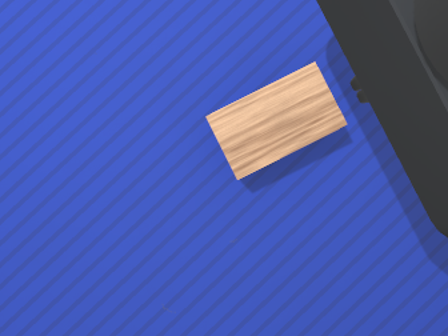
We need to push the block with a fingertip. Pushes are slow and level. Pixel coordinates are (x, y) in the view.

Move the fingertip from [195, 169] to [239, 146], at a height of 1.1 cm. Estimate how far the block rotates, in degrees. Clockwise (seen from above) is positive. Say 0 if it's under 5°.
0
